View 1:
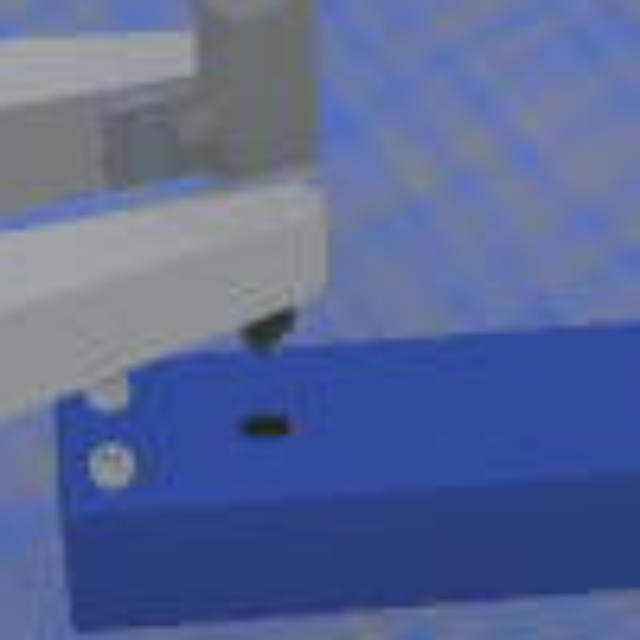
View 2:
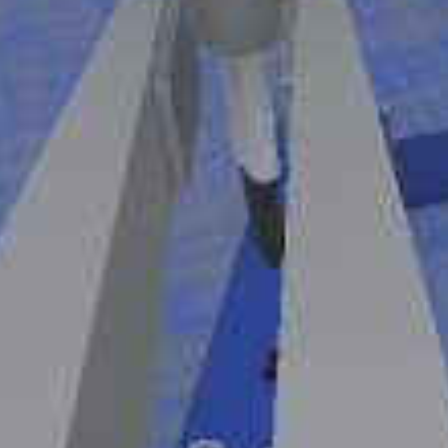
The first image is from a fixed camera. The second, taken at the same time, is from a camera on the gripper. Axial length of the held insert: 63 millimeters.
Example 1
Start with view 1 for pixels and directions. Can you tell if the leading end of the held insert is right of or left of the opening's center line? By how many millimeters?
Right, 0.8 mm

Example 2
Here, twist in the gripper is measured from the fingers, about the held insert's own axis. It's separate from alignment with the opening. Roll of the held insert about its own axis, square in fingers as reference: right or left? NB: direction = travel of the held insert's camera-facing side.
Right

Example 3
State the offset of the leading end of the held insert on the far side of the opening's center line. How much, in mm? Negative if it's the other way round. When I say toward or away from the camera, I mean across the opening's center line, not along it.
-1.3

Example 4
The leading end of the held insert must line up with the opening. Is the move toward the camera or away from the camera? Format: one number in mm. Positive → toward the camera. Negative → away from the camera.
-1.3

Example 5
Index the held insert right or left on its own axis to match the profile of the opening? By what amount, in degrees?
Hard to tell from this view: somewhere between 49° left and 16° left. A closer look or another angle would help.
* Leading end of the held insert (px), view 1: (268, 335)
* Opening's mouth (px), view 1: (264, 427)
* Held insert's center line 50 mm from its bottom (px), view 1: (257, 49)
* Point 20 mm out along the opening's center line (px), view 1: (259, 326)
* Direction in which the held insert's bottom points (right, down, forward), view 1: [-0.04, 0.56, 0.83]
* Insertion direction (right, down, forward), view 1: [-0.04, 0.56, 0.83]
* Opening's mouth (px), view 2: (275, 365)
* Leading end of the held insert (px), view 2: (270, 254)
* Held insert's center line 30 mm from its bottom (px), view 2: (239, 53)
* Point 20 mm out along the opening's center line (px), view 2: (258, 261)
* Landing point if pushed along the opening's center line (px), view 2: (287, 361)
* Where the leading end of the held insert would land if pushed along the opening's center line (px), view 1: (272, 438)
